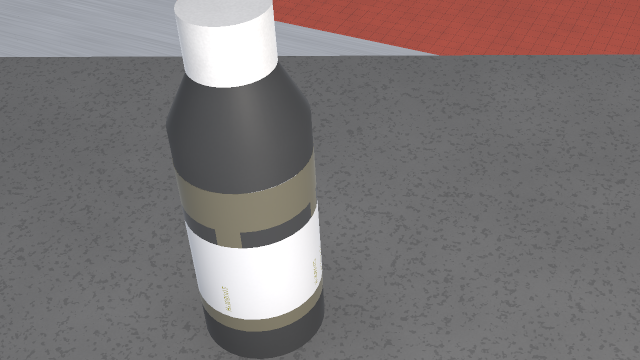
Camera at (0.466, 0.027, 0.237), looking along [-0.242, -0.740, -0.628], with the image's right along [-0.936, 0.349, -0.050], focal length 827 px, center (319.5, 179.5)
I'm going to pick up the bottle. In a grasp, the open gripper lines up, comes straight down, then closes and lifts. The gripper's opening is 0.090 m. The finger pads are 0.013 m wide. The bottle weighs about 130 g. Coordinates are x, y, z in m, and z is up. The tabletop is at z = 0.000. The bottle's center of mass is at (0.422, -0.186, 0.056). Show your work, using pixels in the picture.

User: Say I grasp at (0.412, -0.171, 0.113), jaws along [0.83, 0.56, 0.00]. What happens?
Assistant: Open fingertips: (168, 149) and (363, 5)
Their height above the table: 0.113 m
Way in: clear.
The fingers overlap it by 0.016 m from their tips.
They meet a corner or a slope.
That's too steep for friction to hold.
Answer: It slips out as the fingers close.
